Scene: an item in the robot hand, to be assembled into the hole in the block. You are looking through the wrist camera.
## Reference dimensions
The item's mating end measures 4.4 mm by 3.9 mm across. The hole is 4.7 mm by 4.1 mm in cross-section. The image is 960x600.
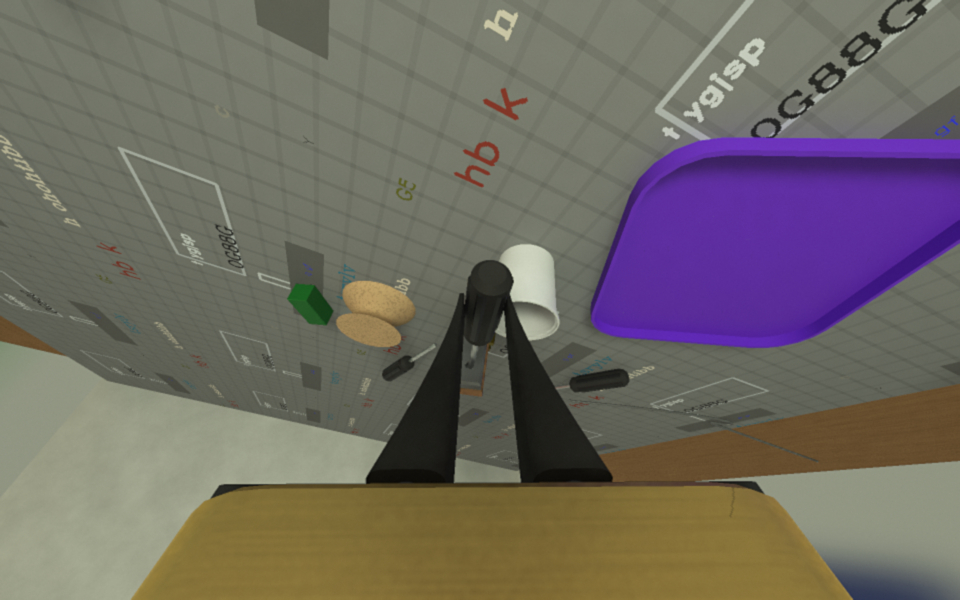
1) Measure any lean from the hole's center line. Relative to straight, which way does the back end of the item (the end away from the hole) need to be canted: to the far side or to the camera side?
Far side
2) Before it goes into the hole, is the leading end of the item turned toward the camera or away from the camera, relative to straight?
away
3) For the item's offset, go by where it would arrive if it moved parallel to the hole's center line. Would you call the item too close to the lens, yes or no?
Yes
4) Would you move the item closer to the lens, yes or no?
No
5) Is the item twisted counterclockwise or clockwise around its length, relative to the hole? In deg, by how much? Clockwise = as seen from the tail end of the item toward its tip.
Unclear from this view: probably between 2° clockwise and 41° counterclockwise. A closer look or another angle would help.
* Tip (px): (470, 366)
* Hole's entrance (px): (468, 364)
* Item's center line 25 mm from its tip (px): (473, 355)
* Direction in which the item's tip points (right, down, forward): [-0.10, 0.46, 0.88]
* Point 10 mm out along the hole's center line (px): (467, 358)
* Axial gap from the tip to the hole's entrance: 0 mm
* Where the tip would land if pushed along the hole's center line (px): (470, 366)
